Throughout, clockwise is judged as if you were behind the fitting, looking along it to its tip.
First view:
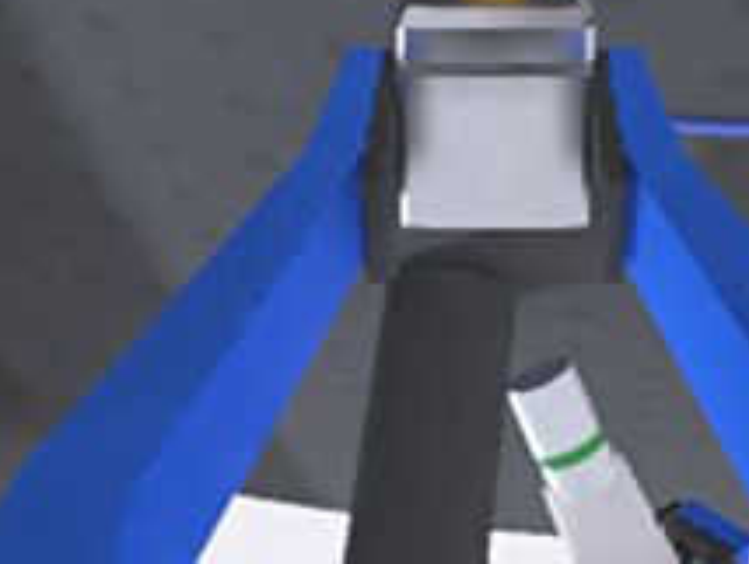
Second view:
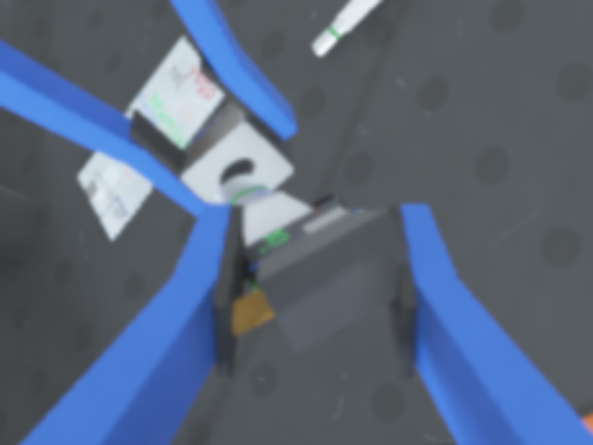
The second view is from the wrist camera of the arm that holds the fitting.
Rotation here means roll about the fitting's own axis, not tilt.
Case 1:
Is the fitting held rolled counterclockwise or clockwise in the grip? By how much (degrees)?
26 deg counterclockwise

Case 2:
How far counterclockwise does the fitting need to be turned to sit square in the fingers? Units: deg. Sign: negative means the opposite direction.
-26

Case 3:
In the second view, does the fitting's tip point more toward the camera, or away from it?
away
